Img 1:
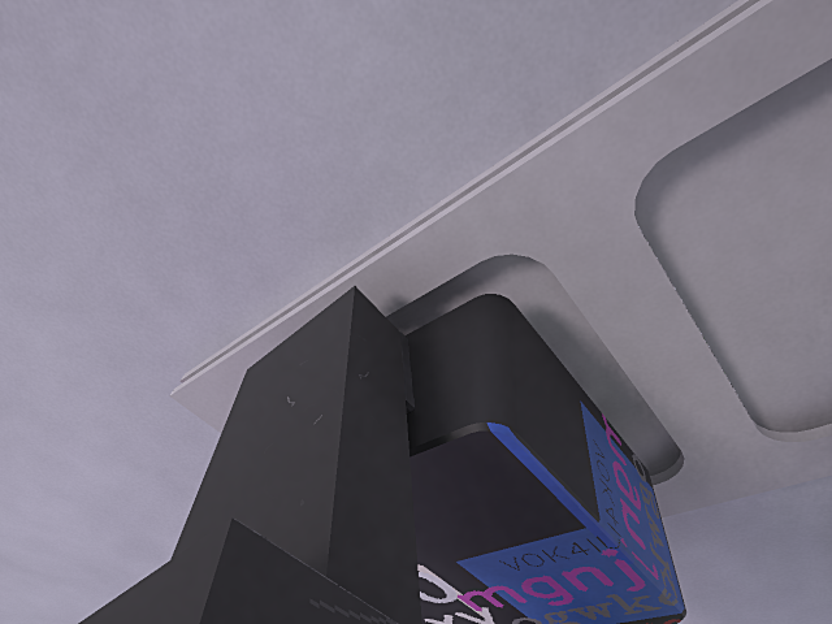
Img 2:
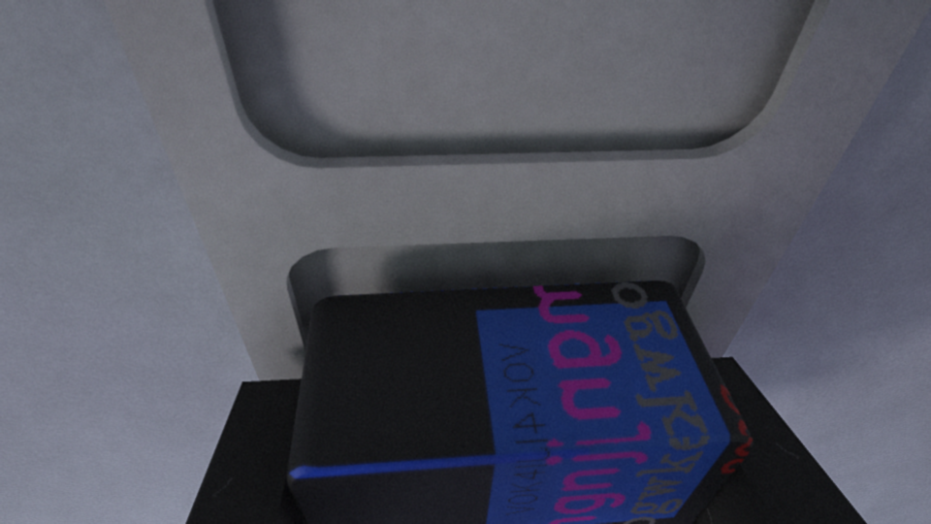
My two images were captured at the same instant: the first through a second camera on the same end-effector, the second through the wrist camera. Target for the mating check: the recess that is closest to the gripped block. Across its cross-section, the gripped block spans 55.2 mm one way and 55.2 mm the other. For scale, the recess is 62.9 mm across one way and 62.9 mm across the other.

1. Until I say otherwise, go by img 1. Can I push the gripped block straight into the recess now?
Yes. It's lined up and straight, so push it straight in.
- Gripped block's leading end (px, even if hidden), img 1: (457, 444)
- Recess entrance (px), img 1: (471, 433)
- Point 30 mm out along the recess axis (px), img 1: (461, 592)
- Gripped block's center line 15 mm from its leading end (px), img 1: (451, 515)
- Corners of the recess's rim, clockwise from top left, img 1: (250, 395), (526, 235), (697, 473), (440, 545)
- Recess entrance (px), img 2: (491, 371)
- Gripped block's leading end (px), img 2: (488, 389)
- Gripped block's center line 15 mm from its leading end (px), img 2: (500, 470)
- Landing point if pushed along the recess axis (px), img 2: (487, 380)
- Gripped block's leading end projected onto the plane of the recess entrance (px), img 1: (458, 436)
